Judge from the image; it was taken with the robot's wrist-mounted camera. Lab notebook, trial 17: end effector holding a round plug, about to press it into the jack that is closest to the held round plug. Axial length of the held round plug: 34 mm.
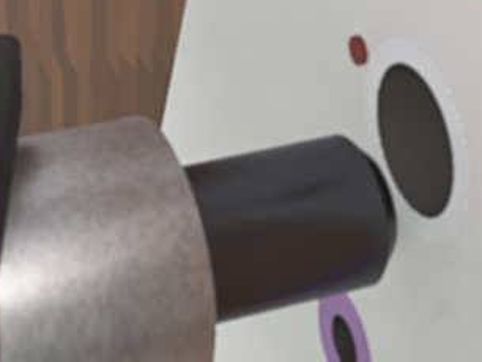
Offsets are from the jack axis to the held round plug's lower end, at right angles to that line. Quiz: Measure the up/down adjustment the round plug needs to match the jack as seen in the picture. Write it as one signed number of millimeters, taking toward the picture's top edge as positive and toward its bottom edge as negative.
+3 mm

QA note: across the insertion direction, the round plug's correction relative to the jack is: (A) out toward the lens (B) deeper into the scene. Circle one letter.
A

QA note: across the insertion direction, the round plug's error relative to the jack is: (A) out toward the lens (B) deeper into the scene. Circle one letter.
B

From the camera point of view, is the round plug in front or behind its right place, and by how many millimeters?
Behind, 3 mm
